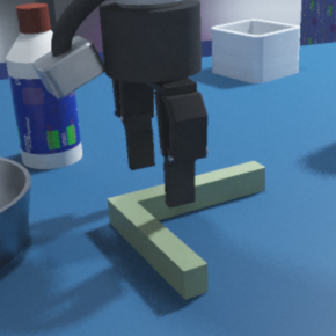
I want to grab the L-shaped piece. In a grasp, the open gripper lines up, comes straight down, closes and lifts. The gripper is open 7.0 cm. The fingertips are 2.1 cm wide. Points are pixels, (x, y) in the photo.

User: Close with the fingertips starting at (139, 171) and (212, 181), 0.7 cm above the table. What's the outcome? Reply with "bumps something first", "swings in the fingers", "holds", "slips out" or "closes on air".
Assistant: bumps something first
